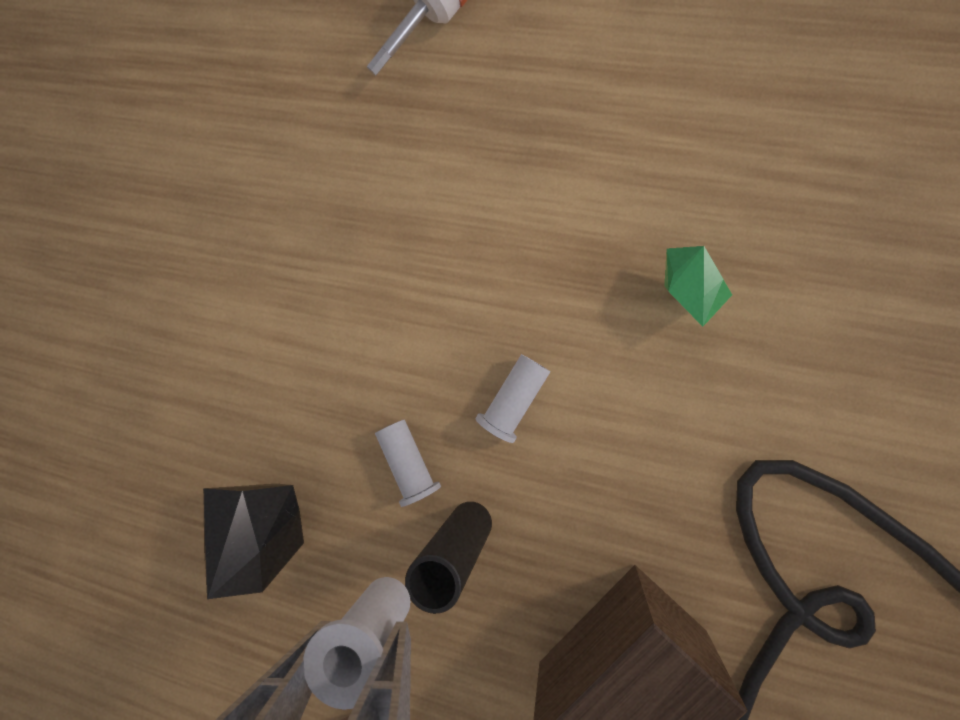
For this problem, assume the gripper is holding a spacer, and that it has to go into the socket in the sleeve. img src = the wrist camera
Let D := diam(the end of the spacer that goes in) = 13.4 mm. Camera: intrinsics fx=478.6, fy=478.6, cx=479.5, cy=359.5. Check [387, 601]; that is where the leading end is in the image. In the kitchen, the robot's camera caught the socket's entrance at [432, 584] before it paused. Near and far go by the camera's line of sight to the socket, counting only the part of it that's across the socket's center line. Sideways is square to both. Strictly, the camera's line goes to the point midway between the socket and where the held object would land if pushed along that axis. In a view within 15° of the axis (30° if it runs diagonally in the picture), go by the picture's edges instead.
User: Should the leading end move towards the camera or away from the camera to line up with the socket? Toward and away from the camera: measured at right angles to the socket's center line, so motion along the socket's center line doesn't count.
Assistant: towards

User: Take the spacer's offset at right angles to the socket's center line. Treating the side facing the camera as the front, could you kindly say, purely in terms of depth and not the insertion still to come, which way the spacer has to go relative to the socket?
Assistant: Toward the front

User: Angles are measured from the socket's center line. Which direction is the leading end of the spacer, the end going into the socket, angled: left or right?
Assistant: left

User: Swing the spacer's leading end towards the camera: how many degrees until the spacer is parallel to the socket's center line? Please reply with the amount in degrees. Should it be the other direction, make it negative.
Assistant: 4.0

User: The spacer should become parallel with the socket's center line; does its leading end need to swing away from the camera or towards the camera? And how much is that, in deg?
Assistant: towards, 4.0°

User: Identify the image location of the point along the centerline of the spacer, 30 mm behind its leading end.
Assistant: [344, 662]

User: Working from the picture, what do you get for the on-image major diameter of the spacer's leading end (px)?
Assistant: 49 px

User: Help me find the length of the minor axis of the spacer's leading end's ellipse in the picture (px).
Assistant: 45 px

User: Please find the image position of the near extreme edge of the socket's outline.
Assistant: [445, 566]

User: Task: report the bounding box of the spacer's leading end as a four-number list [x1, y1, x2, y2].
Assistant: [364, 577, 410, 625]

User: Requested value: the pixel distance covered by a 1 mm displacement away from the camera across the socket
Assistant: 3.1

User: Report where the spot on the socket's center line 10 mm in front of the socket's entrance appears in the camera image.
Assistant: [422, 601]

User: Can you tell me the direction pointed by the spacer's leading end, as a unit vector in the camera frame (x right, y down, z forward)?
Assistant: [0.12, 0.05, 0.99]

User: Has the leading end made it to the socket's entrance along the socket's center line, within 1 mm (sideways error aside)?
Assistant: no

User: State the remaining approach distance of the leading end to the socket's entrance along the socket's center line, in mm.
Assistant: 11.5 mm

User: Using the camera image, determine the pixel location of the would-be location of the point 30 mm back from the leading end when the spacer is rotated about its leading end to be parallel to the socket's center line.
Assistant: [336, 667]

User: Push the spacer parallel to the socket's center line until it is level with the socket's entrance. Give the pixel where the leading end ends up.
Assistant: [401, 583]
